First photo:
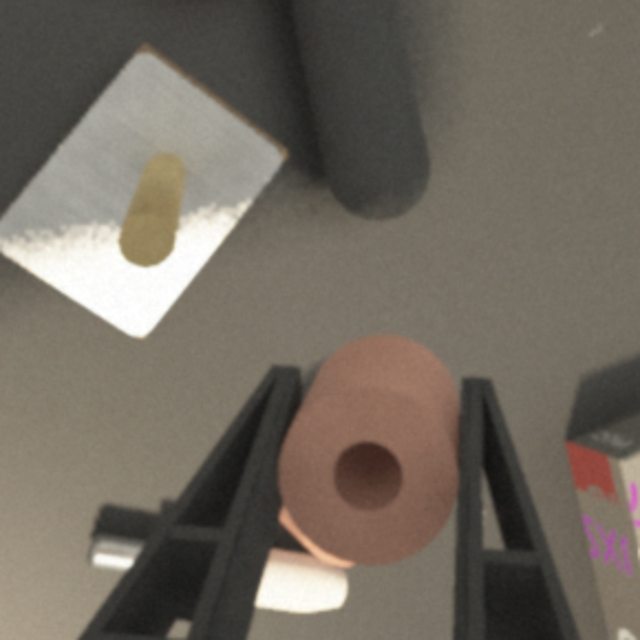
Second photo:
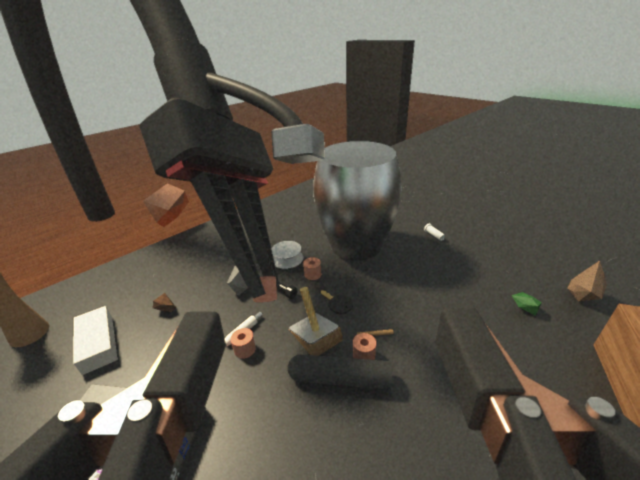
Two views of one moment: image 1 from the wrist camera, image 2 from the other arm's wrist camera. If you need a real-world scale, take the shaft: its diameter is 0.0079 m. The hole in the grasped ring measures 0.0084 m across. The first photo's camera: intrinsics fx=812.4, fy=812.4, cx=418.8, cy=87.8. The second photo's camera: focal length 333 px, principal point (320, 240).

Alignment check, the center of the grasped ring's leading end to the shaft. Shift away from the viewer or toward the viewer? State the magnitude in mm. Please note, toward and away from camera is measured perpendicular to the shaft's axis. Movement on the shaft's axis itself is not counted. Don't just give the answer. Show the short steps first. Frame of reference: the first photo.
The first photo: leading end at (384, 408), shaft at (147, 241)
The second photo: leading end at (265, 299), shaft at (303, 288)
Let g be the gap along the axis, d the offset away from the first photo's camera, and s the offset to the right in the first photo
s ≈ 28.4 mm
In the first photo it looks 16.8 mm out along the axis: 0.29 g + 0.88 d - 0.38 s = 16.8
In the second photo it looks 0.9 mm out along the axis: 0.92 g + 0.13 d - 0.38 s = 0.9
Solving: g = 8.7 mm, d = 28.5 mm
So: Toward, 28.5 mm
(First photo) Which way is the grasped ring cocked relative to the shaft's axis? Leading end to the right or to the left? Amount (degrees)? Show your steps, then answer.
Leading end at (384, 408)
10 mm back along its center line: (376, 439)
If it were straight, that would be at (399, 445)
The difference has a component of 21.7 px to the left
At about 7.65 px/mm, that's 21.7 / 7.65 = 2.8 mm
Its tail end leans asin(2.8 / 10) = 16° that way, so its leading end points to the right
So: Right, 16 degrees
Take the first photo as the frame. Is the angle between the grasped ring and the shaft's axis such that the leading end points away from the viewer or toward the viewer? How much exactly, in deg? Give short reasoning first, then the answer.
If it were straight, the grasped ring would be seen about 30° from end-on
It's seen about 23° from end-on
Its tail end leans 30 - 23 = 7° toward the viewer, so its leading end points away from the viewer
So: Away, 7 degrees
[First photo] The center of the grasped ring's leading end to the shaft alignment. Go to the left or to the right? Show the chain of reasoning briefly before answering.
Leading end at (384, 408), shaft at (147, 241)
Gap along the axis ≈ 8.6 mm
Pushed straight on, it lands at (372, 381)
Its miss has a component of 198.8 px to the right
Scale that way ≈ 7.0 px/mm
Offset = 198.8 / 7.0 = 28.4 mm
So: Left
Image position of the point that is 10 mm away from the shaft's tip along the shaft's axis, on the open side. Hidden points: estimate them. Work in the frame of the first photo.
(141, 264)
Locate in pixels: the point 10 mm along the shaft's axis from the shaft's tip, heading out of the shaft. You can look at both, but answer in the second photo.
(301, 279)
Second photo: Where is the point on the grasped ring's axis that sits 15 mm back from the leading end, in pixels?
(264, 283)
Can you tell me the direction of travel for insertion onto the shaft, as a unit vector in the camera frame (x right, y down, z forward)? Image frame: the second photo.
[0.25, 0.93, 0.28]
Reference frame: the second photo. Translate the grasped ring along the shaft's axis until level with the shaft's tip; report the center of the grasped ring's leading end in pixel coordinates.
(267, 308)
